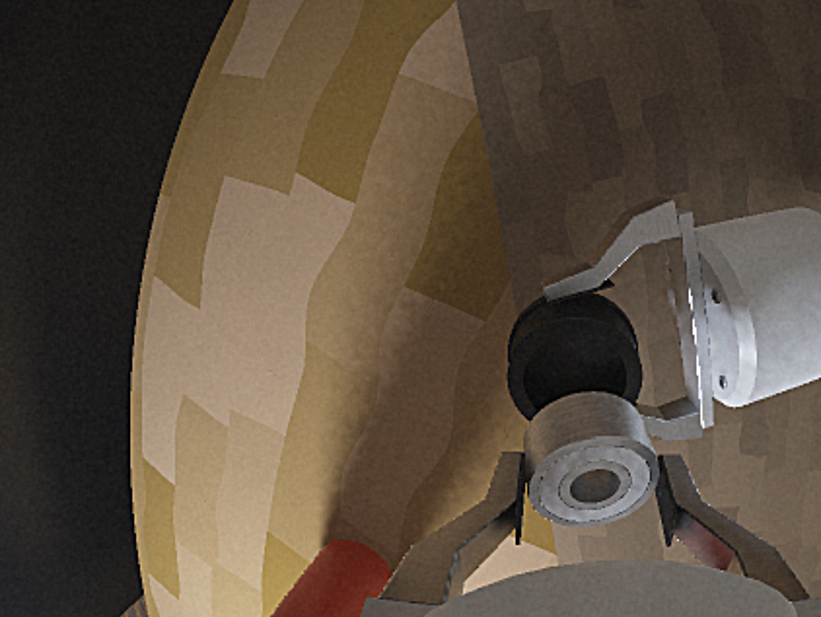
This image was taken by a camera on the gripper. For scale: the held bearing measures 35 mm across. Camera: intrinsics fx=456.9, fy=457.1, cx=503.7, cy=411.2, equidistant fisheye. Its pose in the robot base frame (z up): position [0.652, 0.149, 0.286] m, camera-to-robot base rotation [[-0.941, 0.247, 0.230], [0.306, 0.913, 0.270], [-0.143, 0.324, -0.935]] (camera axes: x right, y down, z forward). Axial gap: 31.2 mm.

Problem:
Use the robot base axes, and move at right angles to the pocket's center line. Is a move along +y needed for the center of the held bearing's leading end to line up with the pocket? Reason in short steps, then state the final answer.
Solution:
Move right ≈ -1.3 mm, along [-0.98, 0.19, -0.01]
Move to the far side ≈ -1.7 mm, along [0.18, 0.95, -0.26]
y: -1.3 × 0.19 + -1.7 × 0.95 = -1.9 mm
Final answer: no
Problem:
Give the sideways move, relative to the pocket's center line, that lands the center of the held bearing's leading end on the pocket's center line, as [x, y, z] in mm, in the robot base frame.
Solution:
[1.0, -1.9, 0.5]
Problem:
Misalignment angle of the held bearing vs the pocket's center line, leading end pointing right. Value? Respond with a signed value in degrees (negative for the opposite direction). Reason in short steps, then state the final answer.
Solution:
Leading end at (584, 441)
10 mm back along its center line: (590, 466)
If it were straight, that would be at (585, 463)
The difference has a component of 4.3 px right
At about 3.73 px/mm, that's 4.3 / 3.73 = 1.2 mm
Its tail end leans asin(1.2 / 10) = 7° that way, so its leading end points left
Final answer: -7
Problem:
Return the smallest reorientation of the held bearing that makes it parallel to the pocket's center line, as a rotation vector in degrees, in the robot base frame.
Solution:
[7, 5, -2]
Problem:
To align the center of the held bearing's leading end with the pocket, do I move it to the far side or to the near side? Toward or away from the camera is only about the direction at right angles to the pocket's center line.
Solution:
near side
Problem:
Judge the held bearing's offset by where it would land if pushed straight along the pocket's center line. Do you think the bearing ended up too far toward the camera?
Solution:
No
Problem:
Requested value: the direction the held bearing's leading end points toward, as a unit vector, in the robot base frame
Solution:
[0.06, -0.38, -0.92]
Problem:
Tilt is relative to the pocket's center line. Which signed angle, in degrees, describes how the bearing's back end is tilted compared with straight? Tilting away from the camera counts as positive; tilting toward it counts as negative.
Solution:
+6°
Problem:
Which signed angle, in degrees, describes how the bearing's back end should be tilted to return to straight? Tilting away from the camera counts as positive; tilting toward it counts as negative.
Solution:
-6°
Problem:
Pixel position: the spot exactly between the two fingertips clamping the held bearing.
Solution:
(591, 467)
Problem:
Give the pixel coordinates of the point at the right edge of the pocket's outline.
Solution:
(626, 377)
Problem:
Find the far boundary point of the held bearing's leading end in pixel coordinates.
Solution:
(585, 481)
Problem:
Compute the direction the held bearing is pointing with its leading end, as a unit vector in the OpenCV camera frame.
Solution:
[-0.04, -0.63, 0.78]
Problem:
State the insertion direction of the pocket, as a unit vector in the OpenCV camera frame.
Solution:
[0.09, -0.55, 0.83]
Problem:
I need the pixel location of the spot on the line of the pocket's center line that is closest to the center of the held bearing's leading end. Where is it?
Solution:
(579, 436)
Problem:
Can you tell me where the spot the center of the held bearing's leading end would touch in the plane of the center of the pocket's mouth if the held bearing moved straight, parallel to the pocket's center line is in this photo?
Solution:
(579, 385)
